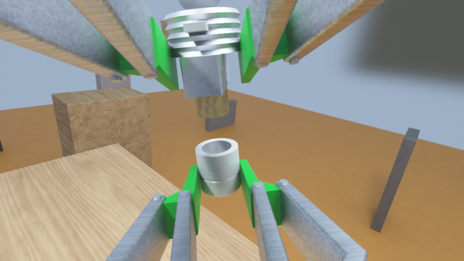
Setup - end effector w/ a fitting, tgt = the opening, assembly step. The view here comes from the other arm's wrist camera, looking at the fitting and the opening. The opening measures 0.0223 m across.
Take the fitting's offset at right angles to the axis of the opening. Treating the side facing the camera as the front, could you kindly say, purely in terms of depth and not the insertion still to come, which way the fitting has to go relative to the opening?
Toward the back
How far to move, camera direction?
5.0 mm away from the camera.
